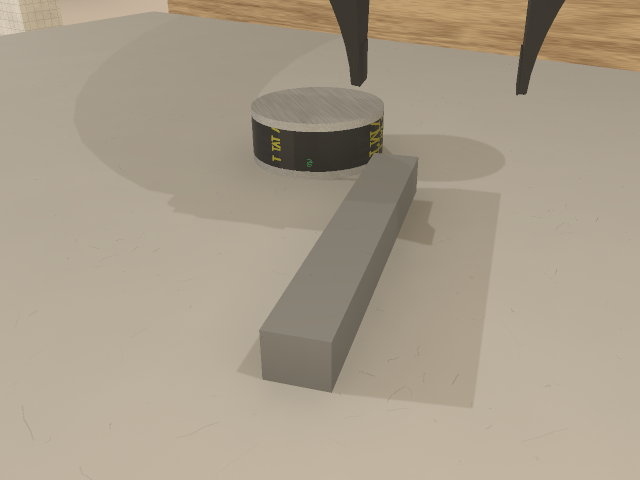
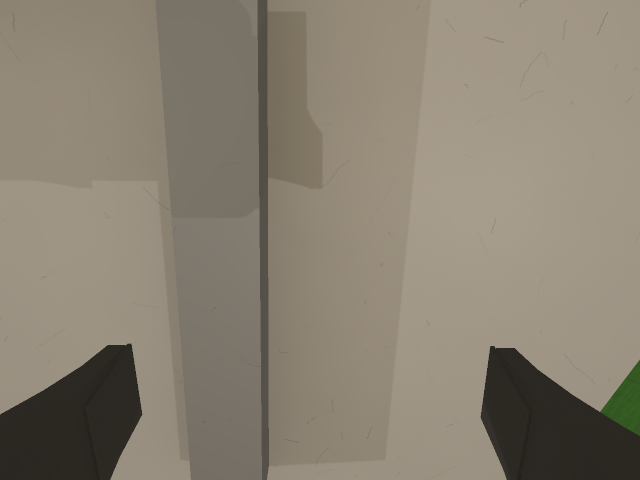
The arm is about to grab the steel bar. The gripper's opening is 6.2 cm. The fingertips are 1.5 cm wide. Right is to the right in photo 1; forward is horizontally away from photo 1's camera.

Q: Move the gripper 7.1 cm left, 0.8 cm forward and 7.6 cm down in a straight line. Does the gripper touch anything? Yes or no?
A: Yes
